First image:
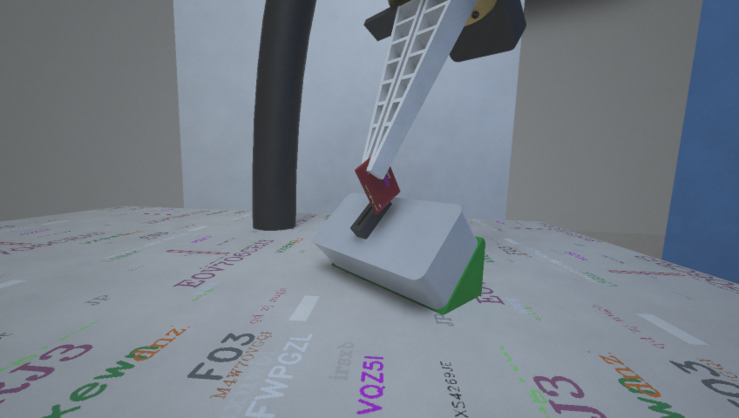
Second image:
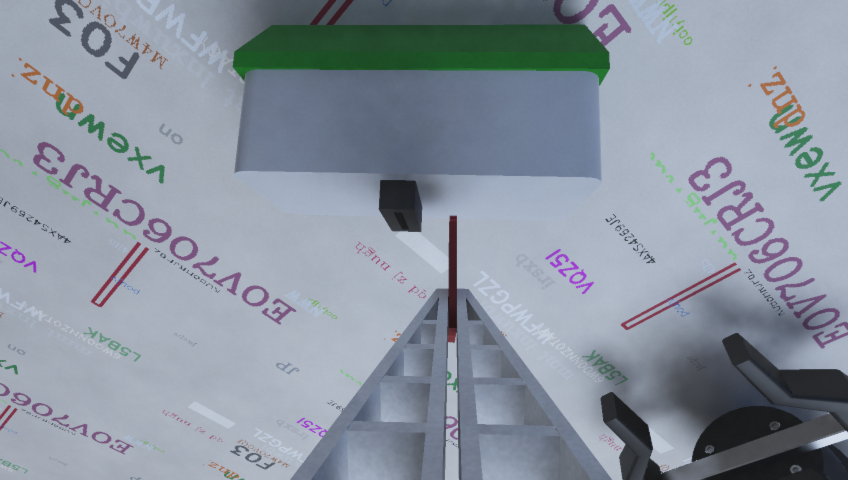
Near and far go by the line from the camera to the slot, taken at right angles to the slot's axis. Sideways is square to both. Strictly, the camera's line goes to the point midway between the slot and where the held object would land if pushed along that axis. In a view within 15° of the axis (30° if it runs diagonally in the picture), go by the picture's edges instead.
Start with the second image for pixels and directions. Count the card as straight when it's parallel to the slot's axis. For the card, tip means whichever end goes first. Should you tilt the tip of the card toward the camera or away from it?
toward

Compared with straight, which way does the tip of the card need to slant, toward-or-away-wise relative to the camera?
Toward the camera

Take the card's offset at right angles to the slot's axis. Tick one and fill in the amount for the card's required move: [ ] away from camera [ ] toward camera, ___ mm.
Away from camera, 7.8 mm

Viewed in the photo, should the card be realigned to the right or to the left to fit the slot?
Left

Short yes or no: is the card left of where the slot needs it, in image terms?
No
